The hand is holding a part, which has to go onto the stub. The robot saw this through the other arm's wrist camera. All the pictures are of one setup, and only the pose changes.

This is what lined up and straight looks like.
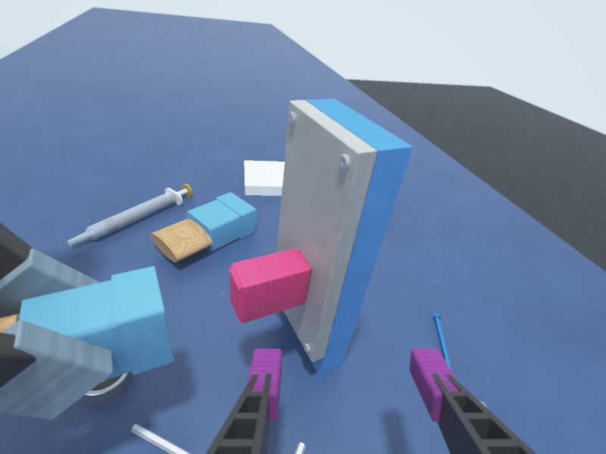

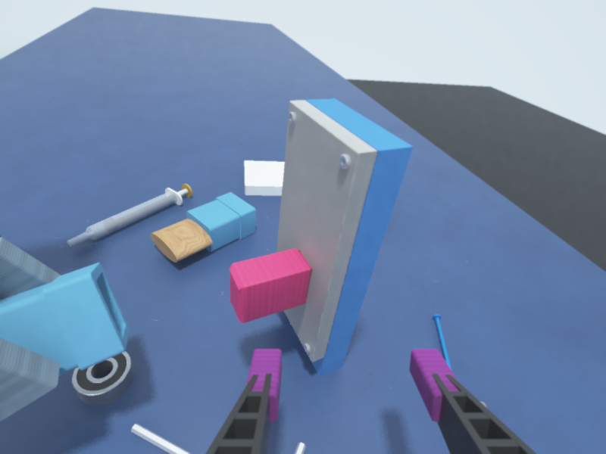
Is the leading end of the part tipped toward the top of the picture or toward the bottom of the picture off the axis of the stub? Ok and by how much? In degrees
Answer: 8.1 degrees up
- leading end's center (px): (112, 304)

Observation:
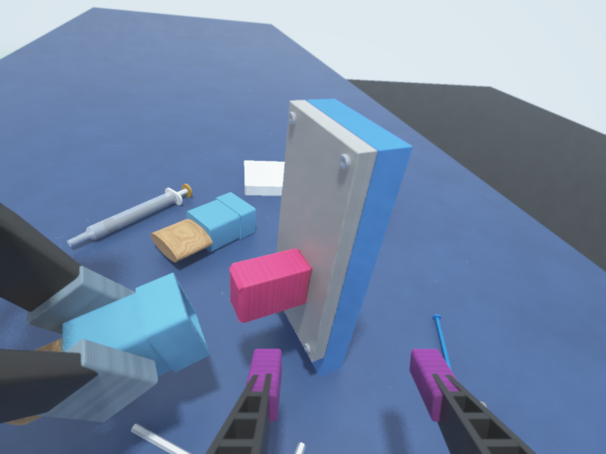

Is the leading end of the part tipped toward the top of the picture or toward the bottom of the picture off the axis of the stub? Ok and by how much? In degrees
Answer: 9.2 degrees up
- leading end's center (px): (192, 314)

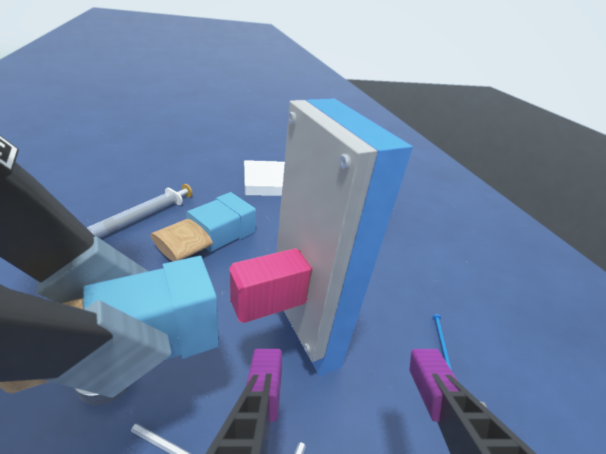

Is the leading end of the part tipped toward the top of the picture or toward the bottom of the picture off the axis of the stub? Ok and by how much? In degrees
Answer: 0.1 degrees down
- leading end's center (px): (210, 301)
